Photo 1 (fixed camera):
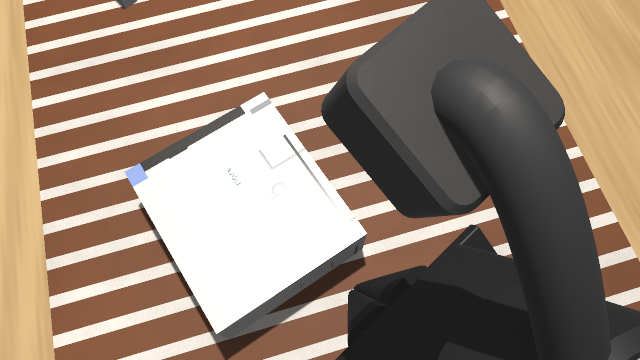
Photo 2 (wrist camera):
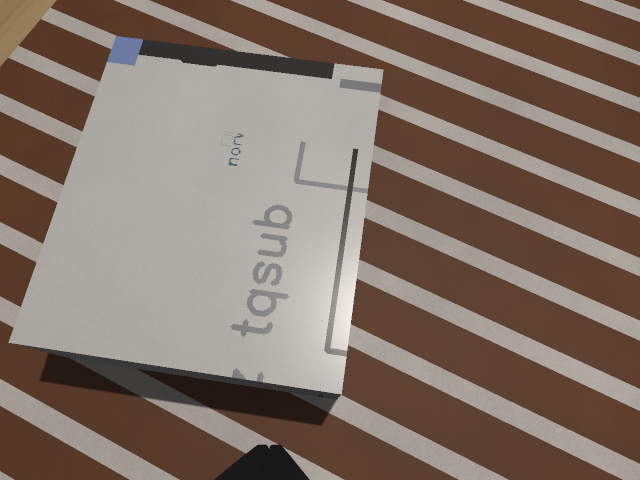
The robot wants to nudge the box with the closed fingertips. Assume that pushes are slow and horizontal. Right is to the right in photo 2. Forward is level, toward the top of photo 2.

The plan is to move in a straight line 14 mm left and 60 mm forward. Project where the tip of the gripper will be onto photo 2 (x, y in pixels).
(232, 246)

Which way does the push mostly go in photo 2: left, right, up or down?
up

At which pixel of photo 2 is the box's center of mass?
(225, 215)

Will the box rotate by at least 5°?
No
